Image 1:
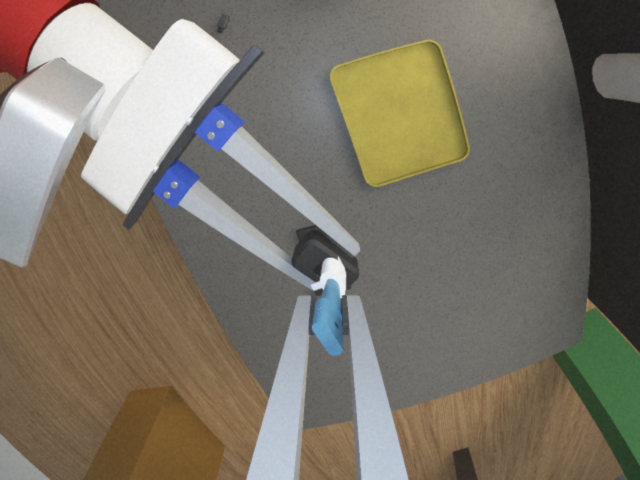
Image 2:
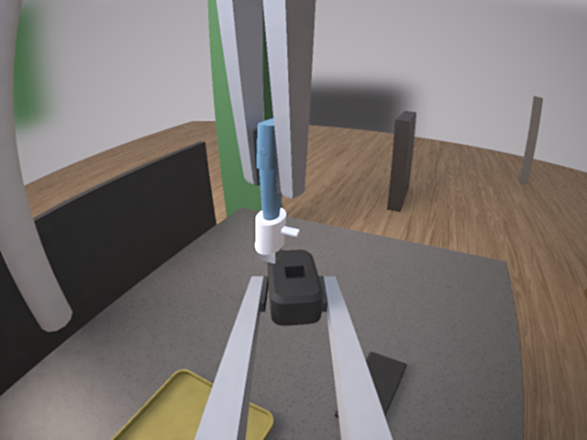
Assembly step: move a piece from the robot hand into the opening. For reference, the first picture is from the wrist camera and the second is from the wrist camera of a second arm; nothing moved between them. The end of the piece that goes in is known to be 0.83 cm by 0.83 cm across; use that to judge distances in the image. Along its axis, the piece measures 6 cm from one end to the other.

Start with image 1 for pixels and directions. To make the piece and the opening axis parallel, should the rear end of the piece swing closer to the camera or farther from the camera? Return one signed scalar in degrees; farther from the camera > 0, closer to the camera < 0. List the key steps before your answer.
If it were straight, the piece would be seen about 29° from end-on
It's seen about 32° from end-on
Its rear end leans 32 - 29 = 3° farther from the camera, so its tip points closer to the camera
Final answer: -3
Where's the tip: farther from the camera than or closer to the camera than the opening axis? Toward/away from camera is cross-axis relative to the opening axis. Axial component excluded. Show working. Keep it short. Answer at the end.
Image 1: tip at [334, 264], opening at [323, 270]
Image 2: tip at [269, 256], opening at [295, 271]
Let g be the gap along the axis, d the offset away from image 1's camera, and s the offset to the right in image 1
s ≈ 6.3 mm
In image 1 it looks -4.0 mm out along the axis: 0.51 g + 0.86 d - 0.03 s = -4.0
In image 2 it looks 6.3 mm out along the axis: 0.8 g + 0.41 d + 0.45 s = 6.3
Solving: g = 9.5 mm, d = -10.1 mm
Final answer: Closer
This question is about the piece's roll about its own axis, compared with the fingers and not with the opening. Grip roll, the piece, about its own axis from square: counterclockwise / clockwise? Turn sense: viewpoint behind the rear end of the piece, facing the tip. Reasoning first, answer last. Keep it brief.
Across its tip, its midline runs from [328, 267] to [341, 262]
Square in the fingers, that would run from [327, 264] to [341, 264]
So it's rolled about 26° counterclockwise
Final answer: Counterclockwise
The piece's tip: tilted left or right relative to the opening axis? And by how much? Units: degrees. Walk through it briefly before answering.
Tip at [334, 264]
50 mm back along its center line: [329, 324]
If it were straight, that would be at [333, 320]
The difference has a component of 3.5 px left
At about 2.29 px/mm, that's 3.5 / 2.29 = 1.5 mm
Its rear end leans asin(1.5 / 50) = 2° that way, so its tip points right
Final answer: 2 degrees right
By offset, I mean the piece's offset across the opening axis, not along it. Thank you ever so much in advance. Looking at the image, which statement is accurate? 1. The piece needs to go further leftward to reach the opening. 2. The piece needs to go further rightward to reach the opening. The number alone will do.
1
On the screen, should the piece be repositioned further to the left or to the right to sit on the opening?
It should be repositioned further to the left.
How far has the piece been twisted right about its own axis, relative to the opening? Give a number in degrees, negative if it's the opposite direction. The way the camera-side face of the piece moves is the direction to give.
26
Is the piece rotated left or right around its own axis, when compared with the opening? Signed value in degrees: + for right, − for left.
26
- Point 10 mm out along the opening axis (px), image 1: [322, 279]
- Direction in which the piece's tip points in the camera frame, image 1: [0.08, -0.46, 0.88]
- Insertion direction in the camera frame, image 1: [0.05, -0.43, 0.90]
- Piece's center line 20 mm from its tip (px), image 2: [271, 216]
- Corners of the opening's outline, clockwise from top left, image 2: [284, 266], [304, 264], [307, 277], [286, 278]
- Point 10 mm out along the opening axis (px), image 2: [296, 253]
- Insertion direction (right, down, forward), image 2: [-0.01, 0.88, 0.47]
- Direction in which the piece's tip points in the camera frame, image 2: [-0.07, 0.89, 0.46]
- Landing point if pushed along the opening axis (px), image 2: [270, 273]
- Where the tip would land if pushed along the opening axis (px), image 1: [334, 256]
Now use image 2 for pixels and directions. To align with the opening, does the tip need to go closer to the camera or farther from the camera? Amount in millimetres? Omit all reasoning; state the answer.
1.5 mm farther
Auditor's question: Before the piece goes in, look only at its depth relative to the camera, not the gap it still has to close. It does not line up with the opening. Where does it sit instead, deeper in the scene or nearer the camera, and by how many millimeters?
Nearer the camera, 1.5 mm
